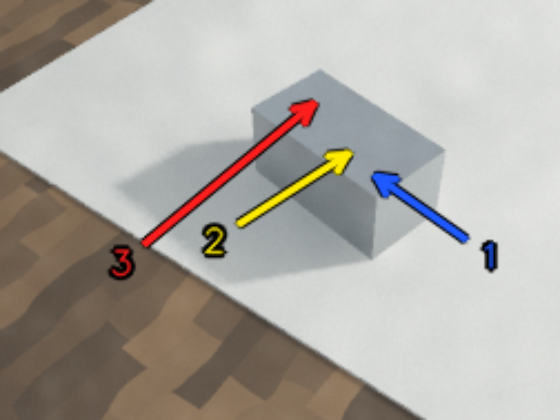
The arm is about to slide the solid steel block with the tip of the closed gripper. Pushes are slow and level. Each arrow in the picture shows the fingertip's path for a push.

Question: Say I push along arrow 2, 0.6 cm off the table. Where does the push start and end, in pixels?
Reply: From [239, 223] to [347, 154]

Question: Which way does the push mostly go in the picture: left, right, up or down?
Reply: right

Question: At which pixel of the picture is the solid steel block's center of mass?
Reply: [344, 160]

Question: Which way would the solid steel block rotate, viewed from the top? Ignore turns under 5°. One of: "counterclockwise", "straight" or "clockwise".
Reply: clockwise
